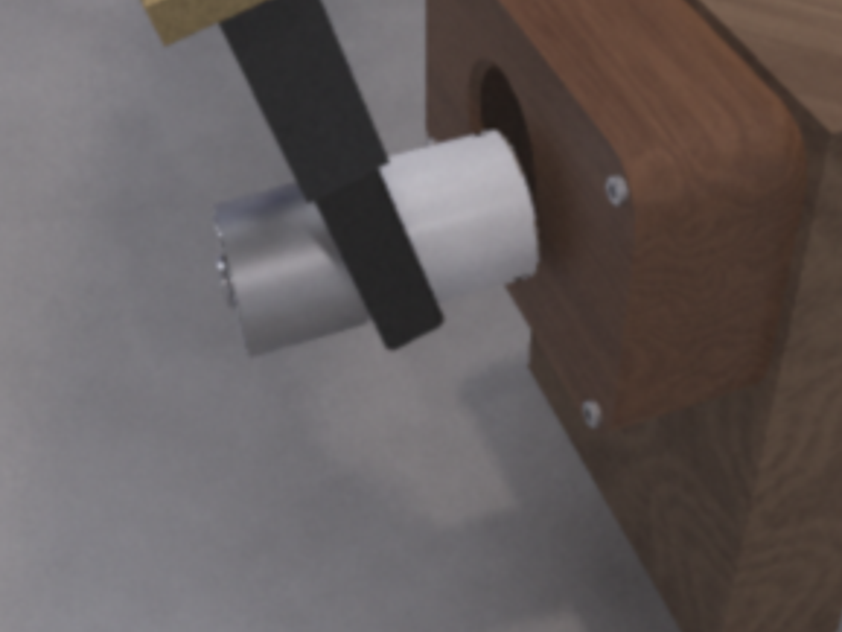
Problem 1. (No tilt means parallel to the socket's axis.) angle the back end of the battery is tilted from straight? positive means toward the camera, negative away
-5°

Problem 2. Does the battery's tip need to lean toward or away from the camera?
It needs to lean away from the camera.

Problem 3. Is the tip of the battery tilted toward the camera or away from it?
toward

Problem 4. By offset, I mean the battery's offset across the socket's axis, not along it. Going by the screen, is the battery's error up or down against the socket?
The error is down on the screen.

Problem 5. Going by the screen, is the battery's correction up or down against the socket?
The correction is up on the screen.

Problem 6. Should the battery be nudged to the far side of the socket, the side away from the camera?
Yes

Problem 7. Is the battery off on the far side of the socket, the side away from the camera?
No

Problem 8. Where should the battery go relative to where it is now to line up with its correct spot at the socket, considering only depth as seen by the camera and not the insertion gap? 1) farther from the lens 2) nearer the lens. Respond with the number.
1
